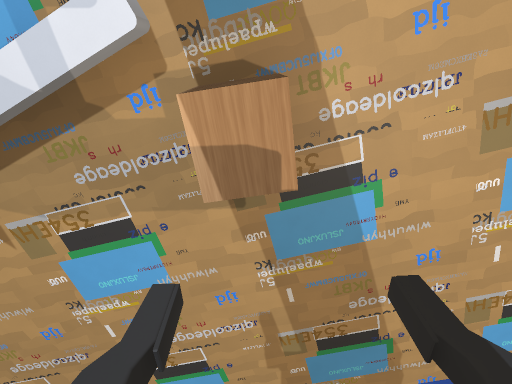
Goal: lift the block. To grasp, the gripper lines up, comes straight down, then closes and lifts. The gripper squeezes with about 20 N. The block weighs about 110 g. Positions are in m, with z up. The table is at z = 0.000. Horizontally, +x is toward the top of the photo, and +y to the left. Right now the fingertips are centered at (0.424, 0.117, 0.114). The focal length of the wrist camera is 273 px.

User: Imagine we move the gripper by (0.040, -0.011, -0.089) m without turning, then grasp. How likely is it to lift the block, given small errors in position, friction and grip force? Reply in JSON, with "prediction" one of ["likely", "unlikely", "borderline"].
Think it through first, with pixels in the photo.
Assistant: Open fingertips: (224, 140) and (355, 135)
Their height above the table: 0.025 m
Way in: a finger hits the block at (217, 145).
Answer: {"prediction": "unlikely"}
